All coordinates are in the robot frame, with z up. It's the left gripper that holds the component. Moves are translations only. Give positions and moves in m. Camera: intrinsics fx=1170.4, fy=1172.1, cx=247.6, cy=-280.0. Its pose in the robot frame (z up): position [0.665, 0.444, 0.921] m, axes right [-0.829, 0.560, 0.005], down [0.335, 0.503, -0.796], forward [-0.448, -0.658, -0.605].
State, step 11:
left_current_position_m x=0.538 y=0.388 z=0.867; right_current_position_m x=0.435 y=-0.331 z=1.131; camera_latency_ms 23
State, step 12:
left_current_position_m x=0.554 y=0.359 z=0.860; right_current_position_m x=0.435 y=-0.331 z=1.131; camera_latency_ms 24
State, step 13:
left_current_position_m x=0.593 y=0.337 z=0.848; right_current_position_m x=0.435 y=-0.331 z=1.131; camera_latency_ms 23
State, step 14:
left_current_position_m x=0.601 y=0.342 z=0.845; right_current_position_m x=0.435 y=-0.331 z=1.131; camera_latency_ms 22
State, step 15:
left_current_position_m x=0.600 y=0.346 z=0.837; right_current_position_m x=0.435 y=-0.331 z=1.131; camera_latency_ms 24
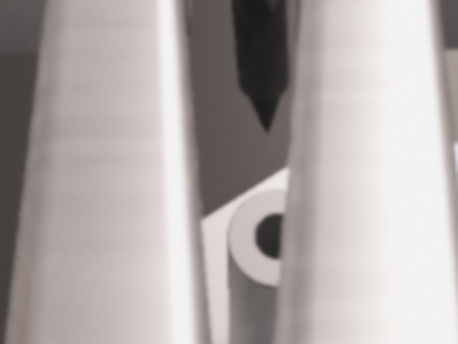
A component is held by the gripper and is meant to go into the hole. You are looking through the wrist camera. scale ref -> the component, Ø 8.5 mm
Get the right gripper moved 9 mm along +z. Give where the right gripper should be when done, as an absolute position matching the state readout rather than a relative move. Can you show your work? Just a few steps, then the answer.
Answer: Now at x=0.435 y=-0.331 z=1.131
Move by x=0.000 y=0.000 z=0.009
x: 0.435 + 0.000 = 0.435
y: -0.331 + 0.000 = -0.331
z: 1.131 + 0.009 = 1.140
=> x=0.435 y=-0.331 z=1.140
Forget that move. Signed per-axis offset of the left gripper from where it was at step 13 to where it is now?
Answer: x=0.007 y=0.009 z=-0.011
